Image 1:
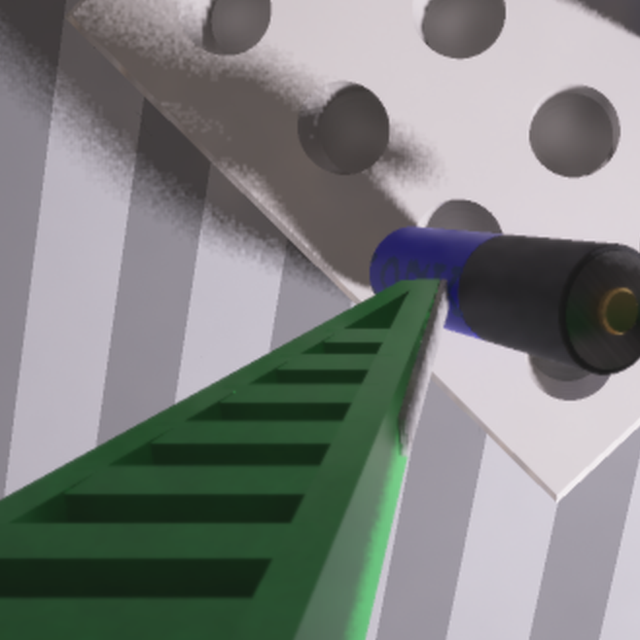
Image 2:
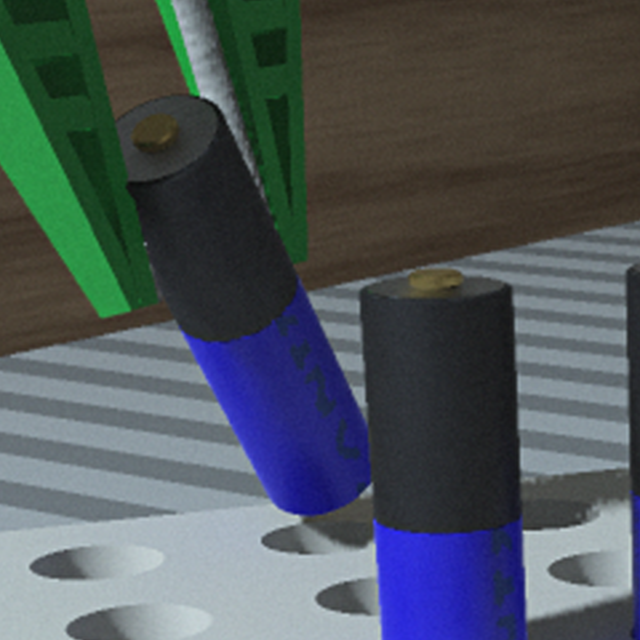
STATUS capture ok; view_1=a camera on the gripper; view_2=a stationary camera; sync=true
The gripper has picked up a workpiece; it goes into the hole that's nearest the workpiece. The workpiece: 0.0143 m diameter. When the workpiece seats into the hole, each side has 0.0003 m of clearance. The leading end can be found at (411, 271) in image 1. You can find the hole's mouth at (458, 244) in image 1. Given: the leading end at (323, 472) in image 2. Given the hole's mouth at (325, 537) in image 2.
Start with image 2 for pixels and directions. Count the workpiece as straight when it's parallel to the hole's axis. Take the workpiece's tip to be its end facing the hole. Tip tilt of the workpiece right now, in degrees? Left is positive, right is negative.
-17°
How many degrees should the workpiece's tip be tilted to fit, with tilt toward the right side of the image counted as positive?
-17°
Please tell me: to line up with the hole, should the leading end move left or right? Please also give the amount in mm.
0 mm
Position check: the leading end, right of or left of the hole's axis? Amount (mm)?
0 mm
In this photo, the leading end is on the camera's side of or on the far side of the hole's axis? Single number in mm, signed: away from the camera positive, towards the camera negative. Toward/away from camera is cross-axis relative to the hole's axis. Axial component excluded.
8
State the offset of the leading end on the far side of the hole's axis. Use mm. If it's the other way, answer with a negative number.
8
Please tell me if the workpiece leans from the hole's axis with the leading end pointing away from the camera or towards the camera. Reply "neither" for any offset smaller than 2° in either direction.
Away
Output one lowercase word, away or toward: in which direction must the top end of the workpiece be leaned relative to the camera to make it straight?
away
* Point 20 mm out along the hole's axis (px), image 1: (444, 256)
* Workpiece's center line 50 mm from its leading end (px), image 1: (614, 310)
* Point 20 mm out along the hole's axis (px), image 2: (312, 366)
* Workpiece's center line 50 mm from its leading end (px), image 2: (158, 138)
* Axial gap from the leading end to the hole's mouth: 6 mm
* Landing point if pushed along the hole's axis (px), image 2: (327, 520)
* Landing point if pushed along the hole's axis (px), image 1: (416, 267)
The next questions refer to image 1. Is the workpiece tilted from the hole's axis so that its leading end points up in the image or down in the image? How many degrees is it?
Down, 1°
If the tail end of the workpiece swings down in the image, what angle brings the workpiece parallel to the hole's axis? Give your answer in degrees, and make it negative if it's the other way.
1
